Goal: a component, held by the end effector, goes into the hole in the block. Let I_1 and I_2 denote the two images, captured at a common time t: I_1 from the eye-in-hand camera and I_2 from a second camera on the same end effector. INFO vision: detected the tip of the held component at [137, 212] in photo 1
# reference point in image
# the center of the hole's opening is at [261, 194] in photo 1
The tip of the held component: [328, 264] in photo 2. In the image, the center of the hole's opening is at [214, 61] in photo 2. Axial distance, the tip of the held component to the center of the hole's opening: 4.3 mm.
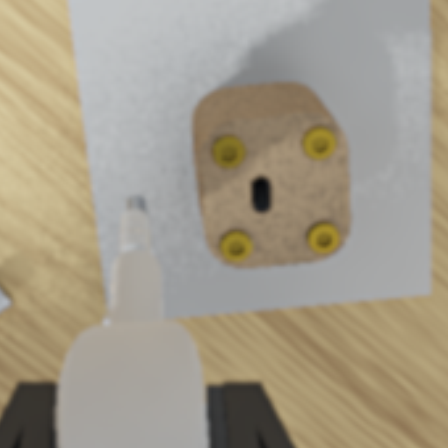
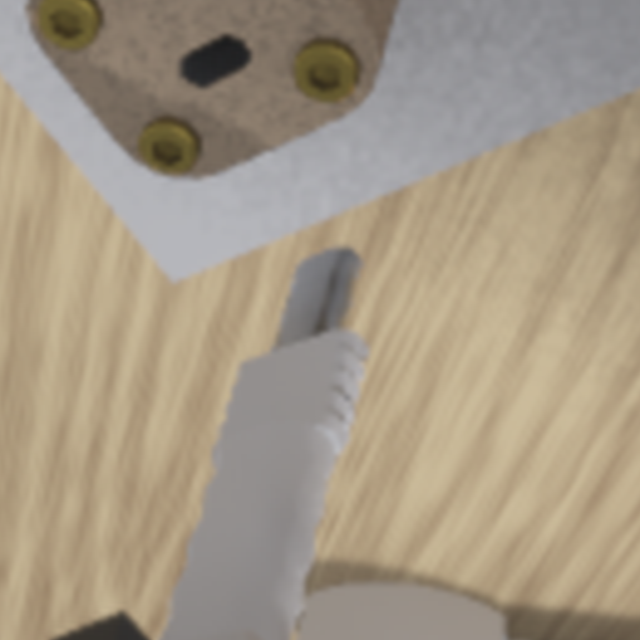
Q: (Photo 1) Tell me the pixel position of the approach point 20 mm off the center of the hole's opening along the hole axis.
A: [278, 242]

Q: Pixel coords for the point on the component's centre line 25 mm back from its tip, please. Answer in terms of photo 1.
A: [137, 277]

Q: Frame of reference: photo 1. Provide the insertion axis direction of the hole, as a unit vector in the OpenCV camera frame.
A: [0.00, -0.30, 0.95]

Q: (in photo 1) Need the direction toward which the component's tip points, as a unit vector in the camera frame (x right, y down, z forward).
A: [0.00, -0.30, 0.95]

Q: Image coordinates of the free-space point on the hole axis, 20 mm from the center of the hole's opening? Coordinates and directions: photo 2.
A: [159, 185]

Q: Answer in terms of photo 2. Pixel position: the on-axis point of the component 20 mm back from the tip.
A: [290, 405]

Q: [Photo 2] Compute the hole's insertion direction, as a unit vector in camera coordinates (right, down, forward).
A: [0.24, -0.63, 0.74]

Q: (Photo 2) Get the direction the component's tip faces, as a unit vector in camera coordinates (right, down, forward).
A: [0.24, -0.63, 0.74]

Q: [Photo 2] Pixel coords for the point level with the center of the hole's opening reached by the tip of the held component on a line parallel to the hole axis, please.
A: [336, 238]

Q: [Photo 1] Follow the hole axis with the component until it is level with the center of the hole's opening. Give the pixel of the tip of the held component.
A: [137, 202]

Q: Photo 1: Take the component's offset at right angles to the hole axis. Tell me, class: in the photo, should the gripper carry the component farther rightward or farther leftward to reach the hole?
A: It should carry it farther rightward.

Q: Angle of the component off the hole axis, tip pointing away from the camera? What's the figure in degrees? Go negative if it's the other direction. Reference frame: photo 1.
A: 0
